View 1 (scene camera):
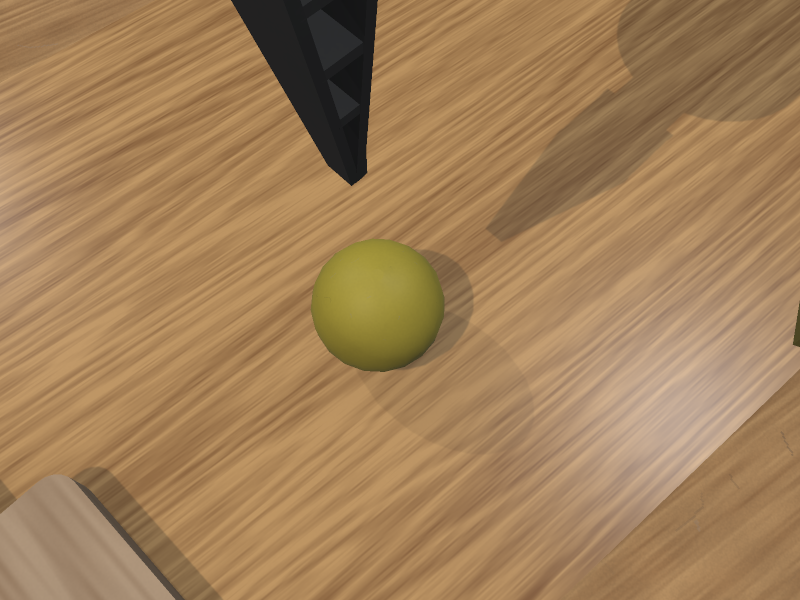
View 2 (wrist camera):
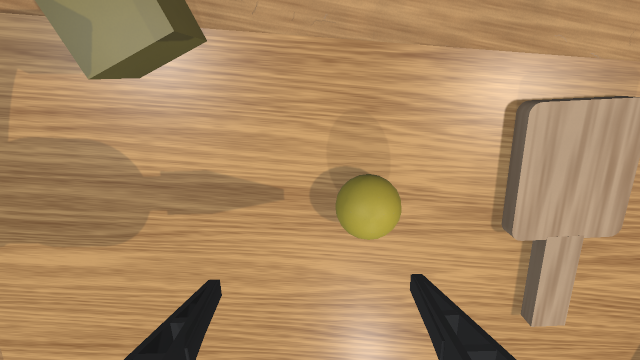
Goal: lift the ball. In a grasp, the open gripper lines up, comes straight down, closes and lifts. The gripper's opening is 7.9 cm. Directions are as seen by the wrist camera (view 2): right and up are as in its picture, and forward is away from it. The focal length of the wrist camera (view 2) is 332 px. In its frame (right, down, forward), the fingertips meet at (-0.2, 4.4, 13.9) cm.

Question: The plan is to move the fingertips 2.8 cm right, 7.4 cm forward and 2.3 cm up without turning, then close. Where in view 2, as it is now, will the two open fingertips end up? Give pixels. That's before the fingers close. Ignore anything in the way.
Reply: (300, 213) and (423, 209)

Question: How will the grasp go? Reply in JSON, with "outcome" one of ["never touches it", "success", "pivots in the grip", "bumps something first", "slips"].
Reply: {"outcome": "success"}

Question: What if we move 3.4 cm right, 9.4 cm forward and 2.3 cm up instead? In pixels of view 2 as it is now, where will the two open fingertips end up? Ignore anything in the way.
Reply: (309, 211) and (422, 208)

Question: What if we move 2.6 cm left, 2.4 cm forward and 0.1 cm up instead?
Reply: (182, 269) and (344, 264)

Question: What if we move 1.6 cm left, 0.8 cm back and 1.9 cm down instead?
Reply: (173, 340) and (373, 335)

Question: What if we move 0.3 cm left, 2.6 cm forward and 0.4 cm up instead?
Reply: (230, 262) and (389, 257)

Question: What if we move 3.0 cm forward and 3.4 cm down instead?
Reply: (238, 335) and (394, 331)

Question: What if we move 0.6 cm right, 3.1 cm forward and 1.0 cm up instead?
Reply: (250, 248) and (404, 244)
